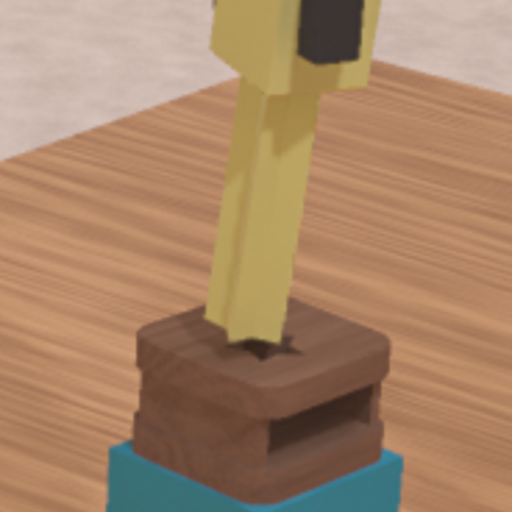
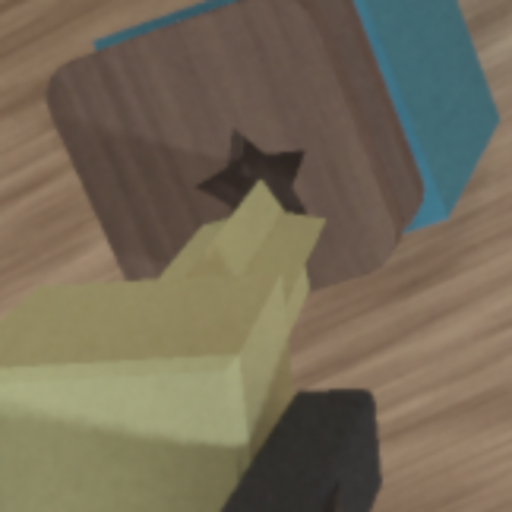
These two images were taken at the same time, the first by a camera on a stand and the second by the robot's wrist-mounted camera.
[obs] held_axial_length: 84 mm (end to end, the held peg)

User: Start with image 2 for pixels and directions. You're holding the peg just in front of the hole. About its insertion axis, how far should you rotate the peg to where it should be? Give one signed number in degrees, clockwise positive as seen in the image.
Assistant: -17°
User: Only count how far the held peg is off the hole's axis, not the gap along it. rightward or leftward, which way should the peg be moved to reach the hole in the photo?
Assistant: leftward
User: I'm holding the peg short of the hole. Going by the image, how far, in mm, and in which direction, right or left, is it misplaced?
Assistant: 2.7 mm, right
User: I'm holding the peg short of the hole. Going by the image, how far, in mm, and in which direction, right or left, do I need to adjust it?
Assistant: 2.7 mm, left
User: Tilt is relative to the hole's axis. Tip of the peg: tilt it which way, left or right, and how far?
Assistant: 7° to the right
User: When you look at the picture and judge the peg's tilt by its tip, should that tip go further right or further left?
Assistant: The tip should go further right.
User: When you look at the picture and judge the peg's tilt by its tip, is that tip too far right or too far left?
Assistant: The tip is too far left.
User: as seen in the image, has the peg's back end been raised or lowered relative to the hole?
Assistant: it's been raised.
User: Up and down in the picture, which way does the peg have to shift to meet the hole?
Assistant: Up
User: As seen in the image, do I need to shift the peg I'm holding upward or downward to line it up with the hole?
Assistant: upward
